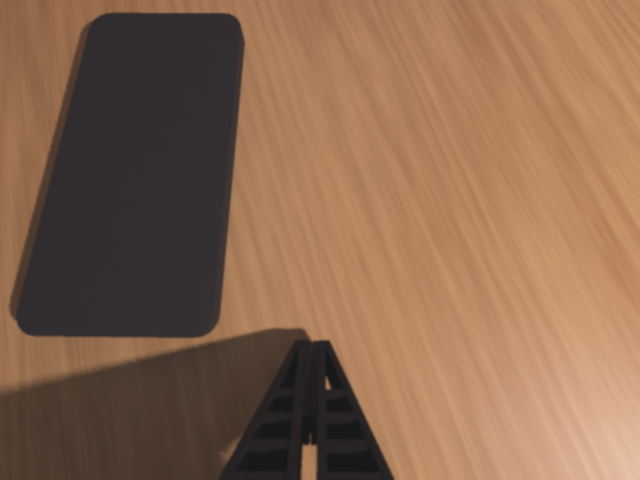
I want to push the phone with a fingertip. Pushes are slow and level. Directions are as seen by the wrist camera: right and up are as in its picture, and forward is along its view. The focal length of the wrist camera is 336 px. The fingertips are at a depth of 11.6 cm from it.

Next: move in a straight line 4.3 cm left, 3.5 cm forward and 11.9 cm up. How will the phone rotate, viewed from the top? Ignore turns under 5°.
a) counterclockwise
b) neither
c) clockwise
a
